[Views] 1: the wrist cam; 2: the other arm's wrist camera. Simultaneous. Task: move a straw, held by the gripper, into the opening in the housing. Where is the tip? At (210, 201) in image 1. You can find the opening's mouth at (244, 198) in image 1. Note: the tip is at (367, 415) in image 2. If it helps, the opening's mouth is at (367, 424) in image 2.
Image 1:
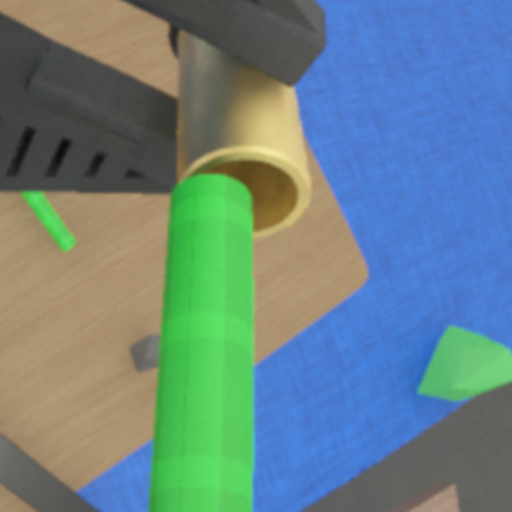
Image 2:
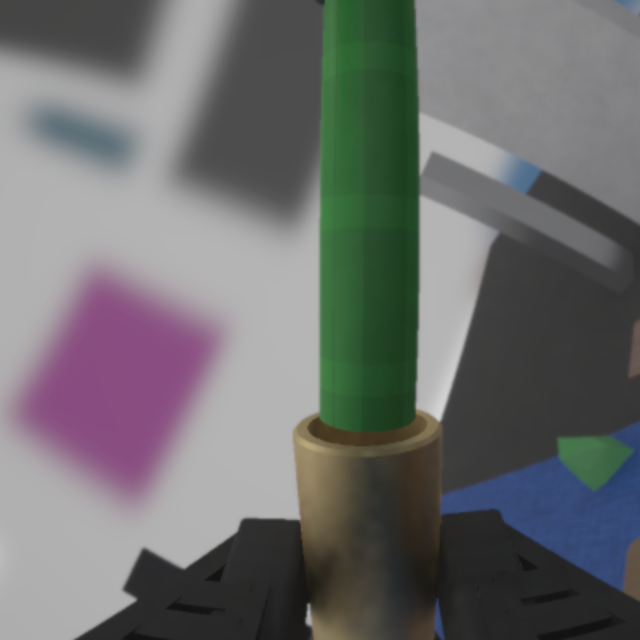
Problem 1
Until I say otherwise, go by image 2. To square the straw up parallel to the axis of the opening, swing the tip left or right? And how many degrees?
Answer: Right, 3°
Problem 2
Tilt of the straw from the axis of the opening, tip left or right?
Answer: Left
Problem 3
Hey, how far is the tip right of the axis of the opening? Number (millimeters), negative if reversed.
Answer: 0
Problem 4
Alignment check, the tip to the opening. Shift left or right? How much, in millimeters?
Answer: 0 mm
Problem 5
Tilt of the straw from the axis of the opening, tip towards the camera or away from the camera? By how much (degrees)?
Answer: Away, 1°
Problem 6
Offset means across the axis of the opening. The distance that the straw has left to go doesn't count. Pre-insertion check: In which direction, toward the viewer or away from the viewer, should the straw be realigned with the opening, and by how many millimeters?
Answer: Away from the viewer, 4 mm
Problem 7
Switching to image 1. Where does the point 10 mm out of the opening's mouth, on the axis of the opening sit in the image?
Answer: (249, 271)
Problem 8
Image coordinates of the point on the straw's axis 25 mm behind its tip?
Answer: (203, 427)
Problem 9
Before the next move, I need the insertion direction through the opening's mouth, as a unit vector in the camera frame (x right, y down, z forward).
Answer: [0.03, -0.87, 0.49]
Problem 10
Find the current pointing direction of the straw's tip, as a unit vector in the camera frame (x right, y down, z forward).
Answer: [0.06, -0.89, 0.46]
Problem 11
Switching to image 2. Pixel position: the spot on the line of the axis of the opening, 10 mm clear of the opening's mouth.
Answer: (363, 324)
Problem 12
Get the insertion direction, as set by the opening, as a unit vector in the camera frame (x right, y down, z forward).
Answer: [0.04, 1.00, 0.06]
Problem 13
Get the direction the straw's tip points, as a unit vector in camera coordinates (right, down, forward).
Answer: [-0.01, 1.00, 0.08]
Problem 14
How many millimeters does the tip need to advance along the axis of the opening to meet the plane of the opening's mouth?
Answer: 2 mm
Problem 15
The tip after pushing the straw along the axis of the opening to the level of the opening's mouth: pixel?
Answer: (368, 439)
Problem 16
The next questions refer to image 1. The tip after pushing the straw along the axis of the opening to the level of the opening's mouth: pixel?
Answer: (210, 186)
